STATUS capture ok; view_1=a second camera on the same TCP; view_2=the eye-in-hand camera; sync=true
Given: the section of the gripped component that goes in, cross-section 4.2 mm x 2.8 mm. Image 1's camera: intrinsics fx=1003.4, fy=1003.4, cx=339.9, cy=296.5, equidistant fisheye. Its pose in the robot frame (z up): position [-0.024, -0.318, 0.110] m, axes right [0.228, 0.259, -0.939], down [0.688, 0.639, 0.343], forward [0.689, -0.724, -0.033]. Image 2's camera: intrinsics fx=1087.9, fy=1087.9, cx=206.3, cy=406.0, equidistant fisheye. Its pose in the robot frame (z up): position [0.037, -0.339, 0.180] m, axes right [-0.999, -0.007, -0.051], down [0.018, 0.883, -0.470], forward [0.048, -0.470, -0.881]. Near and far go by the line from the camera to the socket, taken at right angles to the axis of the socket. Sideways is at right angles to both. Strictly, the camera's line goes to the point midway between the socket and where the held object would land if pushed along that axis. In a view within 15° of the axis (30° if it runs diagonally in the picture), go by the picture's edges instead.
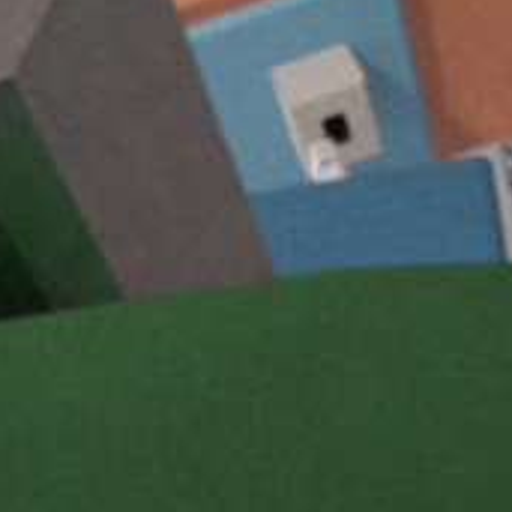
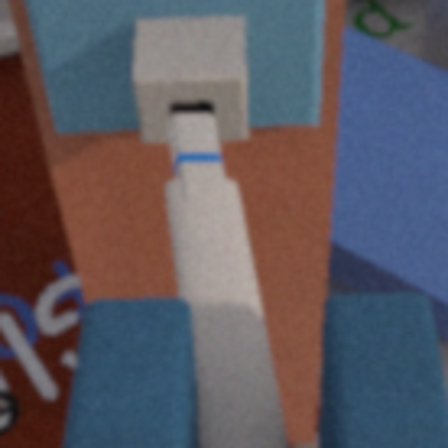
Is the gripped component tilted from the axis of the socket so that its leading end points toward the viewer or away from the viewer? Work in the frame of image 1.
Away
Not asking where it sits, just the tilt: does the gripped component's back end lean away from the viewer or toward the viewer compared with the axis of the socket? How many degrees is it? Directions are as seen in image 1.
Toward, 8°
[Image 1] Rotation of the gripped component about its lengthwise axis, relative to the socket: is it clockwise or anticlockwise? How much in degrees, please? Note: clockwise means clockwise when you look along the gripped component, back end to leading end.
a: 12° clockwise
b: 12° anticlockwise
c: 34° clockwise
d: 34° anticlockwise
a
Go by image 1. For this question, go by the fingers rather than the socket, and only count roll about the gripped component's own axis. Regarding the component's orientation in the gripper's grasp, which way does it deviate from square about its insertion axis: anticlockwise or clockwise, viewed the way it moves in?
Clockwise
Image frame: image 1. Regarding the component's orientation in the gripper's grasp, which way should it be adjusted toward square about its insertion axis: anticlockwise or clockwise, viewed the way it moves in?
Anticlockwise
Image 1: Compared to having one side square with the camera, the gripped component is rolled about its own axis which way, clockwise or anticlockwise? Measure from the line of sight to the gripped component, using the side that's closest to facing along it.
Clockwise
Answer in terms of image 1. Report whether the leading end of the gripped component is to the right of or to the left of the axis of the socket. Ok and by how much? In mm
Left, 2.8 mm
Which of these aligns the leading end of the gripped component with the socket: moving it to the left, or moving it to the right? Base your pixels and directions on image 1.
Right
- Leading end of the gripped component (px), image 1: [322, 156]
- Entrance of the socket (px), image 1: [336, 130]
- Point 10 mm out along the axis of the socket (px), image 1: [360, 176]
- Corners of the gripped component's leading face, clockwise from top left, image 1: [308, 141], [333, 138], [335, 170], [311, 174]
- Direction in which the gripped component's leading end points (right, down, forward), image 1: [-0.22, -0.54, 0.81]
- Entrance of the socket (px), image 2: [191, 112]
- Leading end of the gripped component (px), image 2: [190, 123]
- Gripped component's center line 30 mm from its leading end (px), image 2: [235, 391]
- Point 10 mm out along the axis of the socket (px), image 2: [190, 188]
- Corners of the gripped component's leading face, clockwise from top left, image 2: [171, 112], [214, 113], [209, 133], [167, 132]
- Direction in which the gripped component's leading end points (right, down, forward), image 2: [-0.13, -0.87, 0.48]
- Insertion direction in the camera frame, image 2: [0.01, -0.88, 0.47]
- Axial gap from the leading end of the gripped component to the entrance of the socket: 4.2 mm
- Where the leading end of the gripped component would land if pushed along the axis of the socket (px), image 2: [191, 92]
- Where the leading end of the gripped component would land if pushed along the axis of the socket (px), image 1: [313, 137]
